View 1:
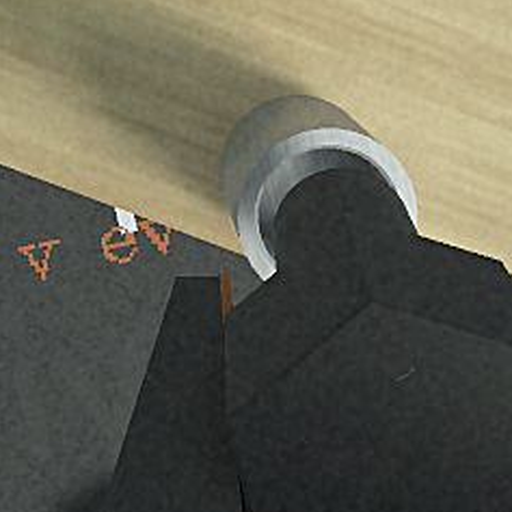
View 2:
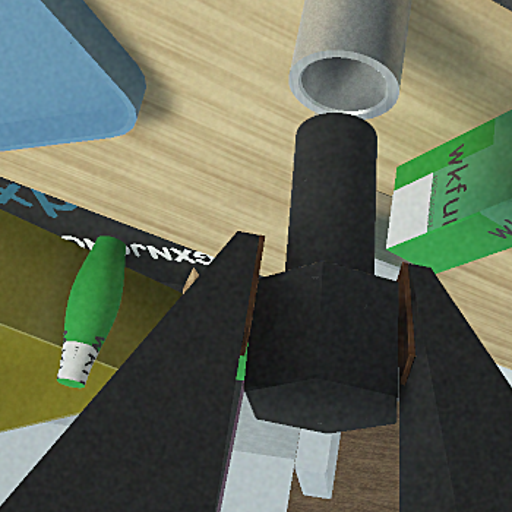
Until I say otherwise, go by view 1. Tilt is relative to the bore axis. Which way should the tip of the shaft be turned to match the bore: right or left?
Left

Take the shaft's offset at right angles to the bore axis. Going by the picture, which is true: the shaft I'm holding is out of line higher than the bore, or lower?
higher

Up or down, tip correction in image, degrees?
Down 3°
